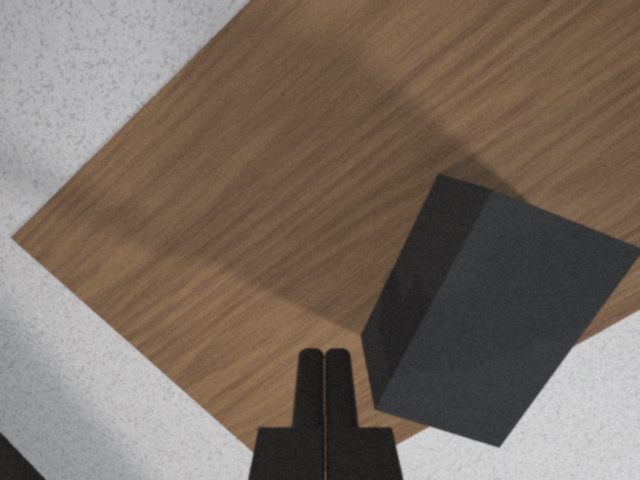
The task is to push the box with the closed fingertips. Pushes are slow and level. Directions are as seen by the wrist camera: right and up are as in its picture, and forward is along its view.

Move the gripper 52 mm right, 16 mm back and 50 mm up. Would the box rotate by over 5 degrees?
Yes
